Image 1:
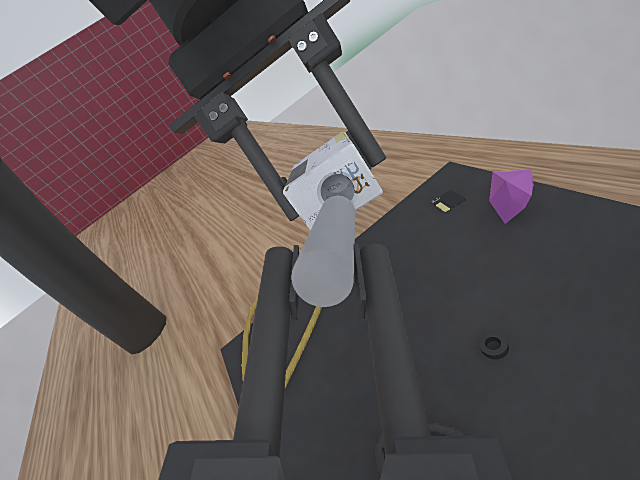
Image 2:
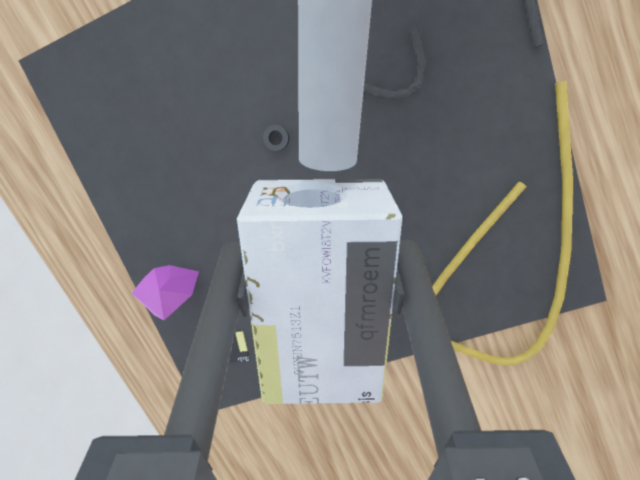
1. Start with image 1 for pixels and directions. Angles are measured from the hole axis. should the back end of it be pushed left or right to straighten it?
right

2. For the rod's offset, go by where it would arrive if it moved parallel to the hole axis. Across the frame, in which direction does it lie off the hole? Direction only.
left

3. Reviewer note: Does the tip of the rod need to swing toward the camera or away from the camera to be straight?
The tip needs to swing 5° toward the camera.

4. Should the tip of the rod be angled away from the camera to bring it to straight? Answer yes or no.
no

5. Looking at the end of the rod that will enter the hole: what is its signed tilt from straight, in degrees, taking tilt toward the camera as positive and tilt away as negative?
-5°

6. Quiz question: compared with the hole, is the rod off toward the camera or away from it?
Away from it

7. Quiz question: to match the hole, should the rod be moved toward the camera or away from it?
Toward it
